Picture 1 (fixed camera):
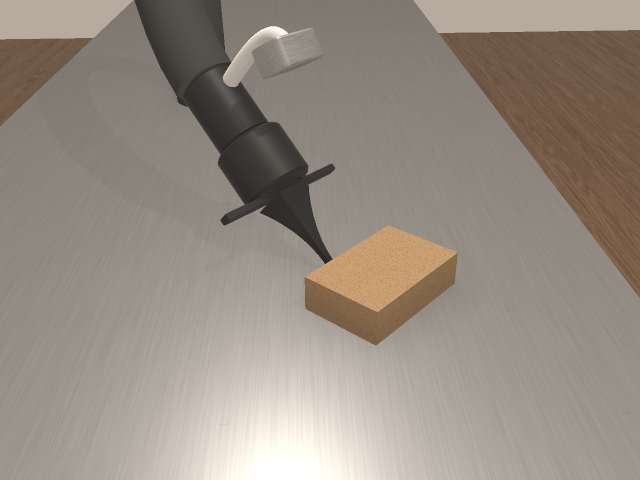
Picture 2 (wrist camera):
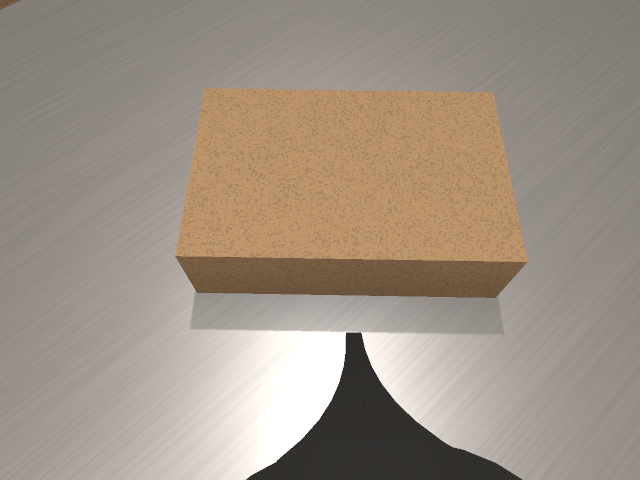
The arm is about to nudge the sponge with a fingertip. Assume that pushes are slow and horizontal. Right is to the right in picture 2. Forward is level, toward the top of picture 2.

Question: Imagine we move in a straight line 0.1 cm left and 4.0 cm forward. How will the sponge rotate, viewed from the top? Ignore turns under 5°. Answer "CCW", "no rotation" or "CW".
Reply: no rotation

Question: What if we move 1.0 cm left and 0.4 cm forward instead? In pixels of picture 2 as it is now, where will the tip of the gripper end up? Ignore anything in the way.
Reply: (322, 325)

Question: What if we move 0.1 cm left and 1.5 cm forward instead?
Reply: (349, 294)

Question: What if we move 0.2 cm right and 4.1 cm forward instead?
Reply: (354, 226)
